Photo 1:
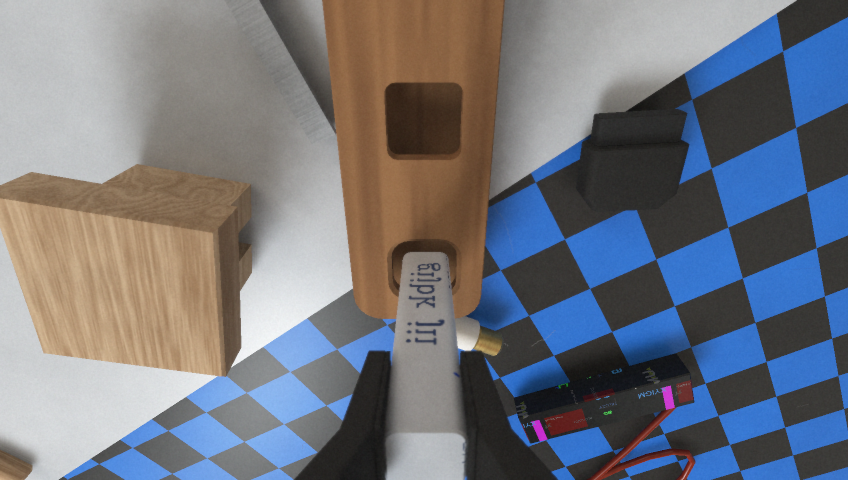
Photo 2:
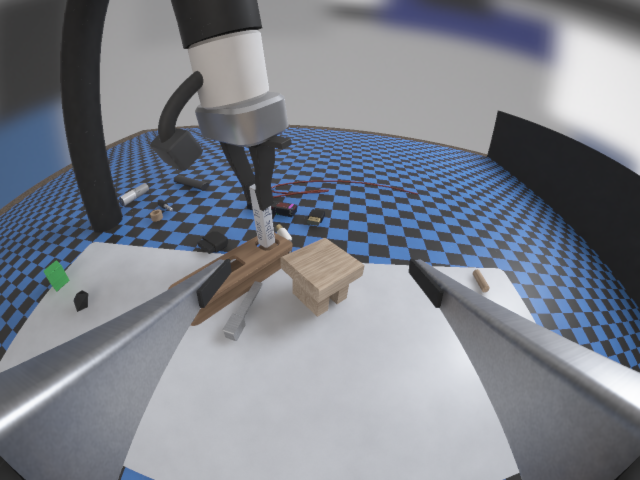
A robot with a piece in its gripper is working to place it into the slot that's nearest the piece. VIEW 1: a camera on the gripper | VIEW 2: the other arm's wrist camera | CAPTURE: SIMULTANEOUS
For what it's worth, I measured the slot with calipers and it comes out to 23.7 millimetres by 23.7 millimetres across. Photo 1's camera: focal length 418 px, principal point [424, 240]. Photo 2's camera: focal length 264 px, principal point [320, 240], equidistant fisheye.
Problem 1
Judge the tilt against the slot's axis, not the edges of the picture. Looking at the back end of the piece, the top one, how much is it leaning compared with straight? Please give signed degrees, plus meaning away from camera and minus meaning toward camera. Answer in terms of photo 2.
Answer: -3°

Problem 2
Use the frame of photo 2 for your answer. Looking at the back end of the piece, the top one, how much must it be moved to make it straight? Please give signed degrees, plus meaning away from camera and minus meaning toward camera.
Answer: +3°

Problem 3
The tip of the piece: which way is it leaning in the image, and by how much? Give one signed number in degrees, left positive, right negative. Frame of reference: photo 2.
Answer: -4°

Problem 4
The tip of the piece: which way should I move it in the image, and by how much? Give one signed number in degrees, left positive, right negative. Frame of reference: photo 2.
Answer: 4°

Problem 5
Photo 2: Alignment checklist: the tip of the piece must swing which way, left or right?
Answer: left
